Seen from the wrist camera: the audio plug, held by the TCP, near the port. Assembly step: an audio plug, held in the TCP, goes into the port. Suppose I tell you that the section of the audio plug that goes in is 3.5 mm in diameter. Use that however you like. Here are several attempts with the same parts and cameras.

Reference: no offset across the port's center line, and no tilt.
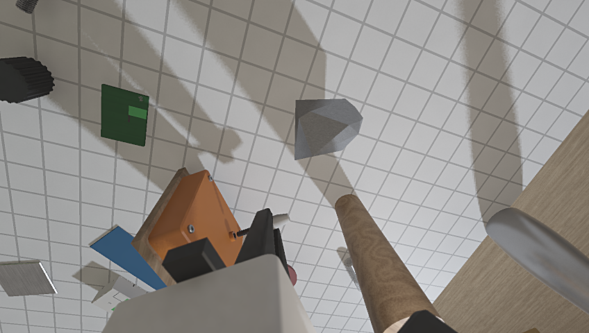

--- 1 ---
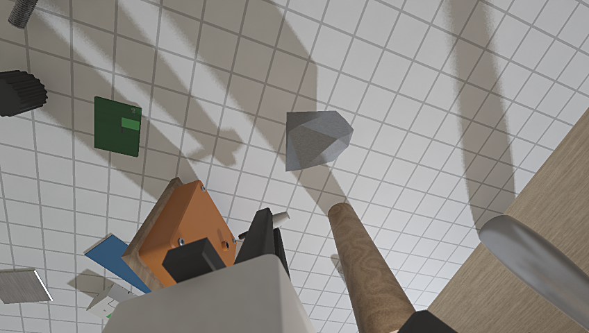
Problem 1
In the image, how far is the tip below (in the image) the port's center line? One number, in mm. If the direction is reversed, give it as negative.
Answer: -2.1
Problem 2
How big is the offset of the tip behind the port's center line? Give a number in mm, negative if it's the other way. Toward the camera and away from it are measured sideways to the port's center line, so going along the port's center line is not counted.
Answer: -0.3

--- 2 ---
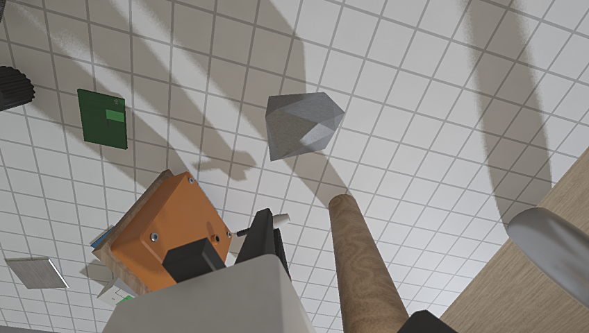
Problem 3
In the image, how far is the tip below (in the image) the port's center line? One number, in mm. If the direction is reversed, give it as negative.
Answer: +1.4
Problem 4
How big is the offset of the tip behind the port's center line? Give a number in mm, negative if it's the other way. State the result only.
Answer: +6.9

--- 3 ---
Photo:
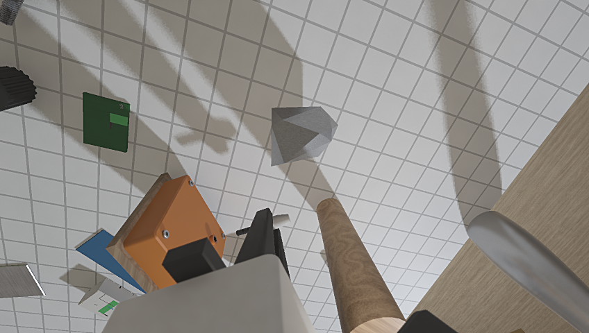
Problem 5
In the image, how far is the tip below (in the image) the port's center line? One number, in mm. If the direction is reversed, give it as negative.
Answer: +0.9
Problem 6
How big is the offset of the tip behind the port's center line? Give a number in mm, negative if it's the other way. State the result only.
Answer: -4.0

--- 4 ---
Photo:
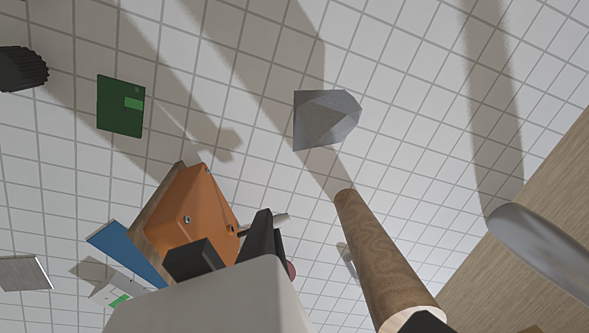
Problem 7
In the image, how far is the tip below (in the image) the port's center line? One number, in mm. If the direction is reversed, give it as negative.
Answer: +5.0
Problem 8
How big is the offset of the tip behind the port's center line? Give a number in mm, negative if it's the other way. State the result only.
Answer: +1.9
